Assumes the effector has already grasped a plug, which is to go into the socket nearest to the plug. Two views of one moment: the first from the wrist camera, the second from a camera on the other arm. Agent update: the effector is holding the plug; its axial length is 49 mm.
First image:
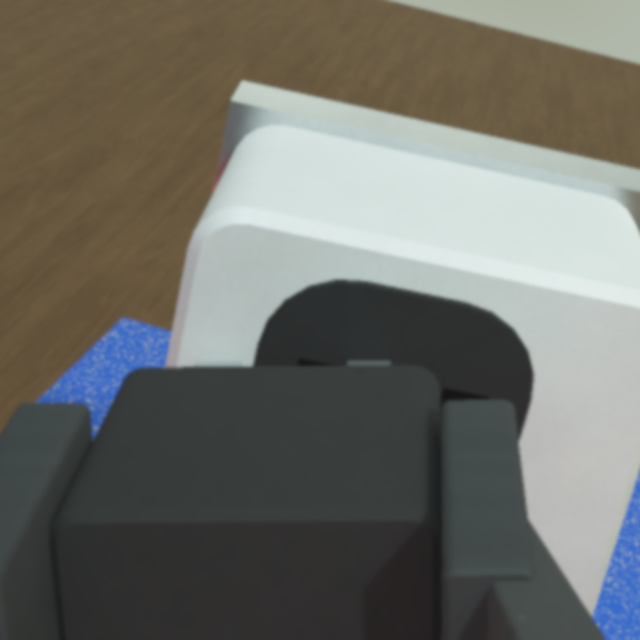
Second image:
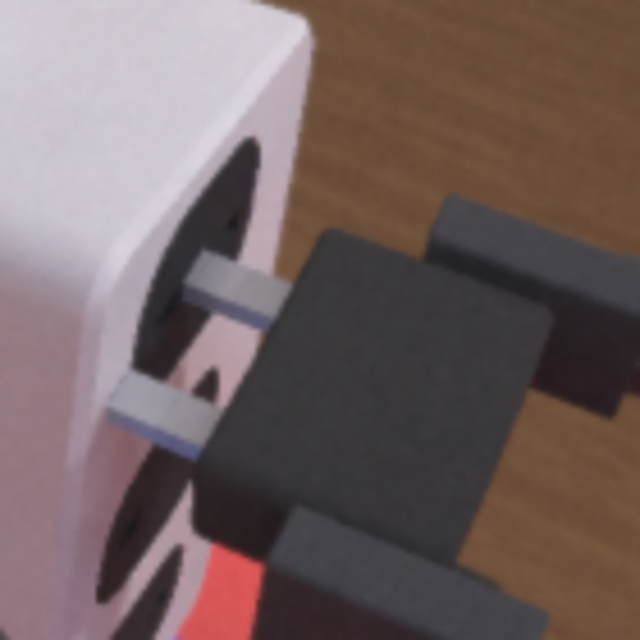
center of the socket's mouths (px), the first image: (391, 391)
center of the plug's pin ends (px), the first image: (295, 371)
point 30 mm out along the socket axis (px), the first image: (383, 512)
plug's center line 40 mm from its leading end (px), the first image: (258, 540)
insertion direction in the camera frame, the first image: [-0.02, -0.28, 0.96]
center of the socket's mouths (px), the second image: (198, 272)
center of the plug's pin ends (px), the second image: (154, 332)
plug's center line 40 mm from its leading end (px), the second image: (430, 445)
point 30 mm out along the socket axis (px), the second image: (395, 349)
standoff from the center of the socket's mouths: 0.2 mm
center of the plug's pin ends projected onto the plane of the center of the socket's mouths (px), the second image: (153, 332)
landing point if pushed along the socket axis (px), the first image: (295, 371)

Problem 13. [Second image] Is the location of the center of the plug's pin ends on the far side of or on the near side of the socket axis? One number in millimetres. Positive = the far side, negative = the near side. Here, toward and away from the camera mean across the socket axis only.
-10.8

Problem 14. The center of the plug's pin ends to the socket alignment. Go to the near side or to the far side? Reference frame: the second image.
far side

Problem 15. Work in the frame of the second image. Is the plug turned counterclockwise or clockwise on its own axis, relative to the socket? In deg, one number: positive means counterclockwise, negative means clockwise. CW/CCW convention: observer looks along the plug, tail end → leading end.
+13

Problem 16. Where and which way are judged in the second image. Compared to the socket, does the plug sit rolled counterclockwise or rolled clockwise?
counterclockwise

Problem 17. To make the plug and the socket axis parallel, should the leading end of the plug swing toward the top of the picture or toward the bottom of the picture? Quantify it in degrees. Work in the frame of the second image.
0°
